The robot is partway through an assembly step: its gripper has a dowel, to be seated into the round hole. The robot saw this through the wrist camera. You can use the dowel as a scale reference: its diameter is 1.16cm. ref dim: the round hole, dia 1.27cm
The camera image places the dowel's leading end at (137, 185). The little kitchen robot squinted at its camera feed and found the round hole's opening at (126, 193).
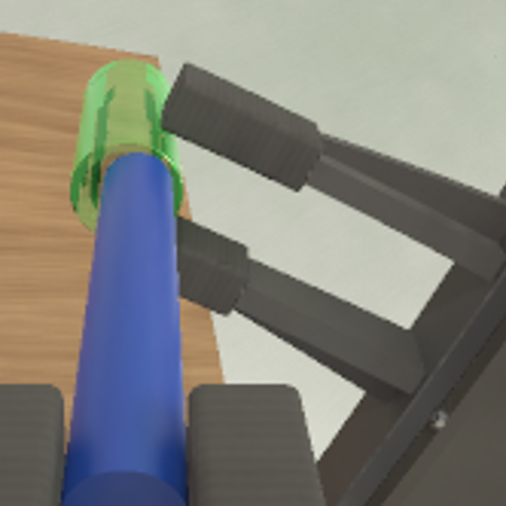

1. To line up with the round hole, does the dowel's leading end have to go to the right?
no

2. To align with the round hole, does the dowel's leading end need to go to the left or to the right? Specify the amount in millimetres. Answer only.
1.9 mm left
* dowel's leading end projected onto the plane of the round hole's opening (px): (137, 180)
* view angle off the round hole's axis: 24°

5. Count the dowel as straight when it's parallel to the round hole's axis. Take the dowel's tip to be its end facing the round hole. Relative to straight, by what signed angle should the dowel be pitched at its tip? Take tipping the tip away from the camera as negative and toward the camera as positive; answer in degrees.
+4°

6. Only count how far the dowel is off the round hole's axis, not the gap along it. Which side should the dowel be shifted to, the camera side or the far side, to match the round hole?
The far side, 2.6 mm.

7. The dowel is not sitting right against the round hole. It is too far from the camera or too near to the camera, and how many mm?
Too near to the camera, by 2.6 mm.
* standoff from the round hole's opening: 2.3 mm

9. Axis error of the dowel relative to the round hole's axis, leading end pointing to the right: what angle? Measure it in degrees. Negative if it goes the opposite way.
+1
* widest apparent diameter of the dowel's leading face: 69 px
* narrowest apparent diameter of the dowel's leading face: 64 px
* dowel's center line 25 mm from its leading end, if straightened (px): (138, 252)
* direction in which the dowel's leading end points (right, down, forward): [0.01, -0.56, 0.83]
